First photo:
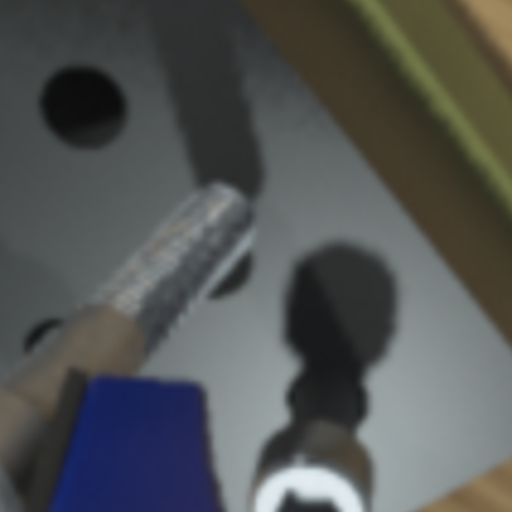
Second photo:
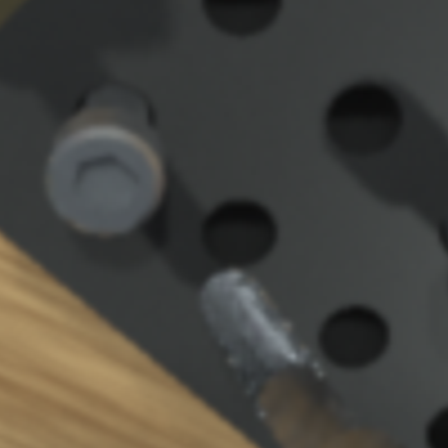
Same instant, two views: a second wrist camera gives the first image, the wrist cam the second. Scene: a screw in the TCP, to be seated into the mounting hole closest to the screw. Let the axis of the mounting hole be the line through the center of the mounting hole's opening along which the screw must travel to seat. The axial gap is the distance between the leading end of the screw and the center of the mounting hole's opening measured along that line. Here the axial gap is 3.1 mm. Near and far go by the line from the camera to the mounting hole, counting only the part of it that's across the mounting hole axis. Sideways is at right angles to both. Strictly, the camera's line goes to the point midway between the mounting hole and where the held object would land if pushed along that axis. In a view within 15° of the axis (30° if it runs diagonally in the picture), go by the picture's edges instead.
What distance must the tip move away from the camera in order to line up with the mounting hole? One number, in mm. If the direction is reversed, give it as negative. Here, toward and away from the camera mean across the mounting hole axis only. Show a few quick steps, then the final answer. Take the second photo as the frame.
The second photo: tip at (229,298), mounting hole at (239,233)
The first photo: tip at (223,218), mounting hole at (209,259)
Let g be the gap along the axis, d the offset away from the second photo's camera, and s the offset to the right in the second photo
s ≈ -1.4 mm
In the second photo it looks 6.0 mm out along the axis: 0.41 g + 0.91 d + 0.01 s = 6.0
In the first photo it looks -3.4 mm out along the axis: 0.46 g - 0.85 d + 0.26 s = -3.4
Solving: g = 3.1 mm, d = 5.2 mm
Answer: -5.2
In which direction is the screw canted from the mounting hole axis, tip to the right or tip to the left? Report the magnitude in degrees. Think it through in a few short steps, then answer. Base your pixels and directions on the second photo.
Tip at (229,298)
20 mm back along its center line: (293,395)
If it were straight, that would be at (236,410)
The difference has a component of 57.9 px to the right
At about 12.41 px/mm, that's 57.9 / 12.41 = 4.7 mm
Its tail end leans asin(4.7 / 20) = 14° that way, so its tip points to the left
Answer: 14° left
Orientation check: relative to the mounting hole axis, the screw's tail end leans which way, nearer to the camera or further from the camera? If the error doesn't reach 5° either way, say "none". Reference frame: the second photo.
none
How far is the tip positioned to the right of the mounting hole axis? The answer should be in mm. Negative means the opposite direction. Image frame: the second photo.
-1.4
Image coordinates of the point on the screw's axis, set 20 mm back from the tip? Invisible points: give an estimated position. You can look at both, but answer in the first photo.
(107,338)
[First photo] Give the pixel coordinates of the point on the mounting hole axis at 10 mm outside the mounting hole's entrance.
(187,317)
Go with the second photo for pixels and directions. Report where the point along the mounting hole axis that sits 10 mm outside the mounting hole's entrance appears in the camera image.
(243,279)
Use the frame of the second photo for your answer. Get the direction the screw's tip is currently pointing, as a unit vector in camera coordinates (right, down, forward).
[-0.34, -0.32, 0.88]
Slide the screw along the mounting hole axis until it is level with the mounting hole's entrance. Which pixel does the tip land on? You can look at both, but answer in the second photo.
(228,284)
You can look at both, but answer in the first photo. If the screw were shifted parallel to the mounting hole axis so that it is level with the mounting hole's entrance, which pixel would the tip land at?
(229,203)
